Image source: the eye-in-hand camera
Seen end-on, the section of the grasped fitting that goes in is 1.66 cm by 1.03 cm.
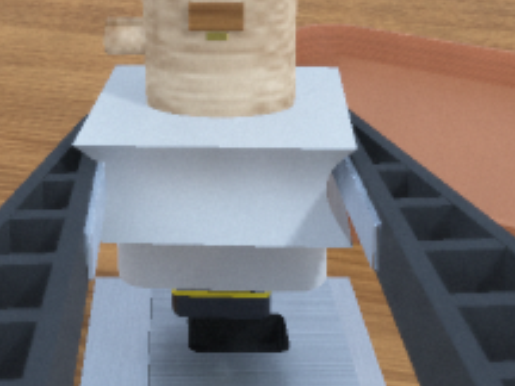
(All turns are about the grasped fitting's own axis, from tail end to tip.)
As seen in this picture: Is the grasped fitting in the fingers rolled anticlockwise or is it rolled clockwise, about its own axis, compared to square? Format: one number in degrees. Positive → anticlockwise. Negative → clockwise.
-6.3

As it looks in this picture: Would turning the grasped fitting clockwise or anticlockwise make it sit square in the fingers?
Anticlockwise

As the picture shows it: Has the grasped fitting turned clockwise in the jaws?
Yes
